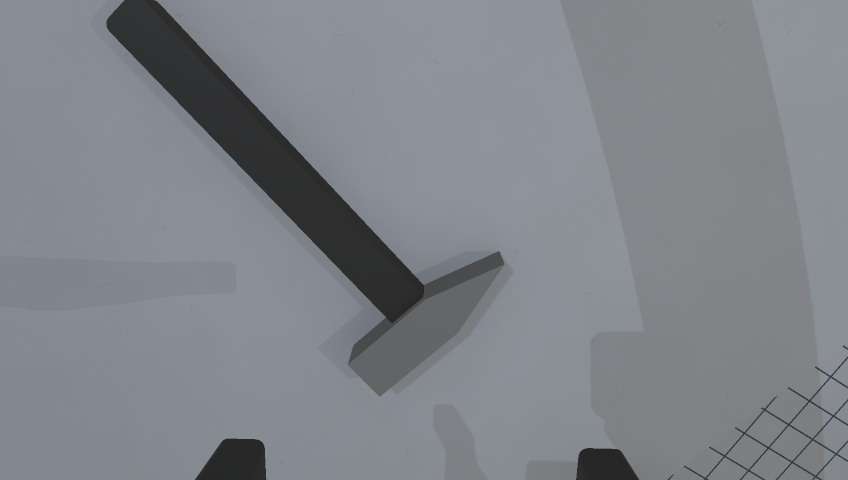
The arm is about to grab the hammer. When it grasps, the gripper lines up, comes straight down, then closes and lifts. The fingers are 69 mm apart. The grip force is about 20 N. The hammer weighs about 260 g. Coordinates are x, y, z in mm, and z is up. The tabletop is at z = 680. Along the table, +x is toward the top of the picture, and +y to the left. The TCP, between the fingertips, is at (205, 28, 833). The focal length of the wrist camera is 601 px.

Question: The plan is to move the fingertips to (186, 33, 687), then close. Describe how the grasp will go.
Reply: It's held firmly, and lifts cleanly.

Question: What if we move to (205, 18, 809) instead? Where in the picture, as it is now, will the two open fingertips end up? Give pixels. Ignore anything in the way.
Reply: (328, 408) and (593, 415)

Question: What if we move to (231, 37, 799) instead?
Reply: (257, 299) and (516, 306)

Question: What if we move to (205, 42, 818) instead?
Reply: (223, 426) and (502, 433)
